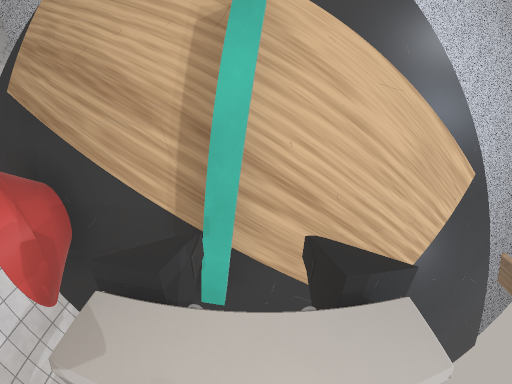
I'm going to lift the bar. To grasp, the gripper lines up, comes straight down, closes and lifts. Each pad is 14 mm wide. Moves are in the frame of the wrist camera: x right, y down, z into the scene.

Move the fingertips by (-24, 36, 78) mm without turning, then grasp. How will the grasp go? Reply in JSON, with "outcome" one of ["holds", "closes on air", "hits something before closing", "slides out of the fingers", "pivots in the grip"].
{"outcome": "holds"}

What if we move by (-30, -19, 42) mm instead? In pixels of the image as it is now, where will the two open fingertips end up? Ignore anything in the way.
(177, 205) and (250, 207)

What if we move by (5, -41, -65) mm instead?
(161, 143) and (370, 149)

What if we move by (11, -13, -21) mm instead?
(215, 227) and (337, 228)

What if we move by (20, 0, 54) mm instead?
(244, 229) and (313, 229)

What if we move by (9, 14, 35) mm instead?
(227, 252) and (304, 253)

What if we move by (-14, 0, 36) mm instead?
(195, 232) and (273, 234)

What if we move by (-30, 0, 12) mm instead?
(162, 237) and (249, 242)
